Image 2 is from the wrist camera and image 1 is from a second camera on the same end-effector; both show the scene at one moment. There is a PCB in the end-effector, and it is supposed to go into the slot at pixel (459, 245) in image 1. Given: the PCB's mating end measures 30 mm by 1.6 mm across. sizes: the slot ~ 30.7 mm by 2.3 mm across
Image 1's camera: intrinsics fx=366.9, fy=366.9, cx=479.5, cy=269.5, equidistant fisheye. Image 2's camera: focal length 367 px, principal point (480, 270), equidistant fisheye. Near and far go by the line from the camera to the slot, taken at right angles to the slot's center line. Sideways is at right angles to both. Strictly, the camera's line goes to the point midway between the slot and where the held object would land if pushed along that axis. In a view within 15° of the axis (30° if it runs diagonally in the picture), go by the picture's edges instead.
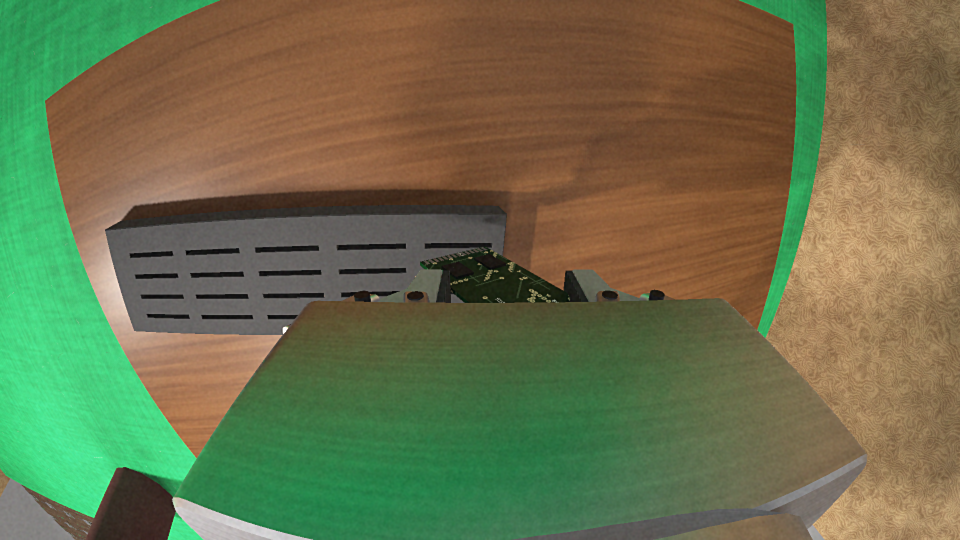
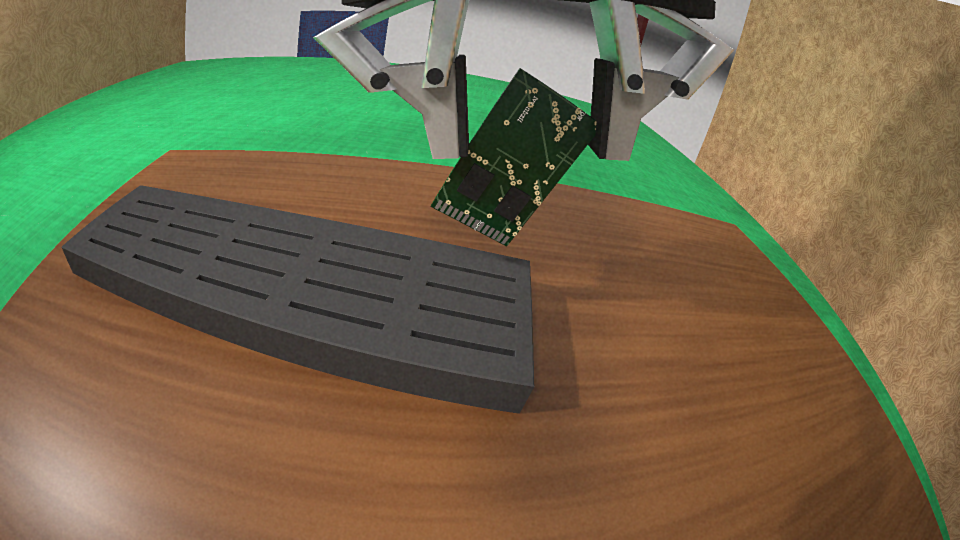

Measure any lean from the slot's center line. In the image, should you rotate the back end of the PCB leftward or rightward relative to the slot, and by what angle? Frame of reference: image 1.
Leftward, 19°
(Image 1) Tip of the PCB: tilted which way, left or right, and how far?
19° to the left
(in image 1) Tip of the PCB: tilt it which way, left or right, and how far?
19° to the right
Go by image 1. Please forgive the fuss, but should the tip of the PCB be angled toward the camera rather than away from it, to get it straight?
No
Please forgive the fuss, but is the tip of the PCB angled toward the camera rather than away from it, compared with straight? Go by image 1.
Yes
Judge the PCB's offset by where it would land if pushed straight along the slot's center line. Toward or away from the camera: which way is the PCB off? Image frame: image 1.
Toward the camera
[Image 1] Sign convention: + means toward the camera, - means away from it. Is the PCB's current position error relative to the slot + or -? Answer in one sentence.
The error is +.
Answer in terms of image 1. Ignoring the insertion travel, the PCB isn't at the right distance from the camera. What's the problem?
It's too close to the camera.
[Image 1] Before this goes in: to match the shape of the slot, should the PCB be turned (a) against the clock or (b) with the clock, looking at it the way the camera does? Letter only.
b
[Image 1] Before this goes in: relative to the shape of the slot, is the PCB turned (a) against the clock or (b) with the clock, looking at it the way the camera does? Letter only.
a
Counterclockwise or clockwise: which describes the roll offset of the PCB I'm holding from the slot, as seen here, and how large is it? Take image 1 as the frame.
Counterclockwise, 4°.
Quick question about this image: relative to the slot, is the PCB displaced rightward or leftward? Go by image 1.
It's displaced leftward.
